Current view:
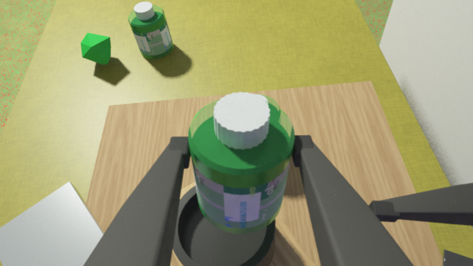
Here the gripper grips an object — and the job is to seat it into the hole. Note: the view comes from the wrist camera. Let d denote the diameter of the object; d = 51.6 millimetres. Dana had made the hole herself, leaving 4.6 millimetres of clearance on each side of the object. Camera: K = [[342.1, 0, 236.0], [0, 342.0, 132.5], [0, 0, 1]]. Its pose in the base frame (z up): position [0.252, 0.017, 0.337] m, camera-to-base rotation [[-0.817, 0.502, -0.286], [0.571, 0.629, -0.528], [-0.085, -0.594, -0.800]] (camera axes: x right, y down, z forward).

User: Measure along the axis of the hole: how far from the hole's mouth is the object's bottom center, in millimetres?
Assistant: 29.7 mm
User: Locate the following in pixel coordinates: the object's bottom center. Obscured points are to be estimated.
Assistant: [240, 196]
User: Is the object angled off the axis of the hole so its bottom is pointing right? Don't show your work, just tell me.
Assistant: No
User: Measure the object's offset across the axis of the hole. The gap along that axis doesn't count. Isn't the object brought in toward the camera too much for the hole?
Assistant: No
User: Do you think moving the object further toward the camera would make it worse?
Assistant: No
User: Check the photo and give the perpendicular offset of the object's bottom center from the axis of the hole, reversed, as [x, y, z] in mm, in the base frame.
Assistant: [14.9, -4.4, 0.0]
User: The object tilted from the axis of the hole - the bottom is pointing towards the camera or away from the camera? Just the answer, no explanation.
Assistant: Towards
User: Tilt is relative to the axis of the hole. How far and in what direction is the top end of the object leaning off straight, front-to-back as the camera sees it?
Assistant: 4° away from the camera
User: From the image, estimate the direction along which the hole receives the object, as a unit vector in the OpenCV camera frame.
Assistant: [0.09, 0.59, 0.80]
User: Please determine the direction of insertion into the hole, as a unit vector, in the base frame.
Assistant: [0.00, 0.00, -1.00]
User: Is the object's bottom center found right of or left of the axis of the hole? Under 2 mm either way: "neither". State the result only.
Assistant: Right
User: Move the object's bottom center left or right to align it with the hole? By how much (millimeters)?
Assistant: 15.5 mm left
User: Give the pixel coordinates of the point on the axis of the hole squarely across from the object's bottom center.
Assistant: [216, 204]
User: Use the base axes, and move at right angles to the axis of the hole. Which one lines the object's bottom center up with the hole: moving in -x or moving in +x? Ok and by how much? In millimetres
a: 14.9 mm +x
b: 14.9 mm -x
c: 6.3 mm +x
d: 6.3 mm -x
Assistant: a
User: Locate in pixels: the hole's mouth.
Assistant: [221, 223]
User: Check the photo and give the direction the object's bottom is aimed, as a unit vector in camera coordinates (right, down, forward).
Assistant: [0.00, 0.67, 0.75]
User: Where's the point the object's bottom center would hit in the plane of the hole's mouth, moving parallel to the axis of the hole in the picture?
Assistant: [243, 215]
